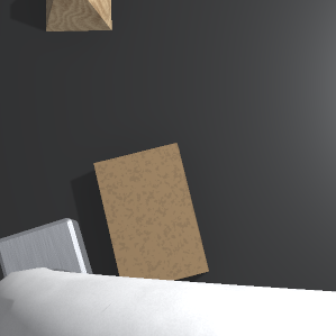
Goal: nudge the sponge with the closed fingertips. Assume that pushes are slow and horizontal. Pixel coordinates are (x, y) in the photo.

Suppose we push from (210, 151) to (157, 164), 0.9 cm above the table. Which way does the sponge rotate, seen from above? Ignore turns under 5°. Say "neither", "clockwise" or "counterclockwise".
counterclockwise
